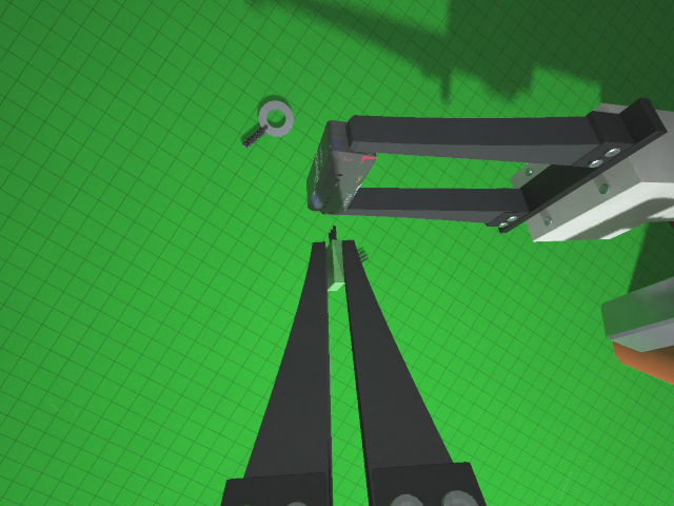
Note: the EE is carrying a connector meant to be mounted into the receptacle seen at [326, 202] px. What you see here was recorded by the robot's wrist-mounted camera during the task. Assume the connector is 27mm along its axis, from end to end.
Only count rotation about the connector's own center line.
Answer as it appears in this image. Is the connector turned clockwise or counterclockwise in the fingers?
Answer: clockwise
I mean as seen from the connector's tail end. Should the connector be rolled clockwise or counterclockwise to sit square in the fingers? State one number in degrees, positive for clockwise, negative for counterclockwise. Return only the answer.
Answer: -17.9
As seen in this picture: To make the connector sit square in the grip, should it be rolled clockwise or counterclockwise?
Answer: counterclockwise
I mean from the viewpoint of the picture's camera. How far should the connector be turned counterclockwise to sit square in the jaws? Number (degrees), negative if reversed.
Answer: 17.9
